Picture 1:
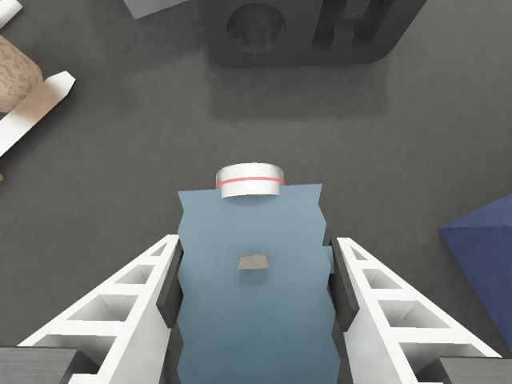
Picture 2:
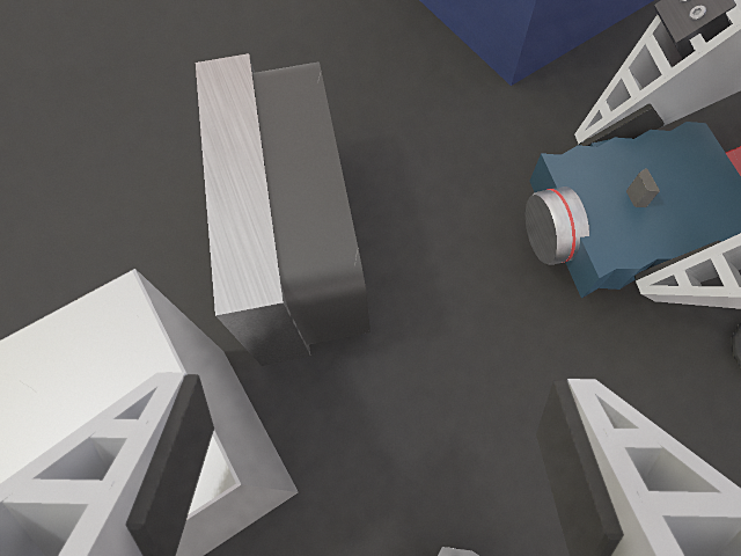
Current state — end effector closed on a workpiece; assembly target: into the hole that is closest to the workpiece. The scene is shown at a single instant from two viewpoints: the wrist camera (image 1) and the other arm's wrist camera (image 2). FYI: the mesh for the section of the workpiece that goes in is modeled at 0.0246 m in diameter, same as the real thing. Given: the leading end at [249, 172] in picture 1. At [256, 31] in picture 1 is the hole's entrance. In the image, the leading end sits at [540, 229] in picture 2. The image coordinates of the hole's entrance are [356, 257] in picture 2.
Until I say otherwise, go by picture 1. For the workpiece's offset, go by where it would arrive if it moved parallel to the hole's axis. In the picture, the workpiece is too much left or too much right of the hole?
Too much left
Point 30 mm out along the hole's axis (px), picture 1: [257, 96]
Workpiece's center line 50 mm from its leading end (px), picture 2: [681, 197]
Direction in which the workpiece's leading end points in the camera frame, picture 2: [-0.97, 0.22, -0.07]
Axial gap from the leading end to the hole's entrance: 61.4 mm
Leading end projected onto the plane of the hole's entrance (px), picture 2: [357, 264]
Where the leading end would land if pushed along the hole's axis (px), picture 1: [248, 28]

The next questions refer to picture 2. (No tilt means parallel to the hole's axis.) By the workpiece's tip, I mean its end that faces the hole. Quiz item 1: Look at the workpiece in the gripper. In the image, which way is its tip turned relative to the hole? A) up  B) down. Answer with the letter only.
B

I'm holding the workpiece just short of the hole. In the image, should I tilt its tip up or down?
Up
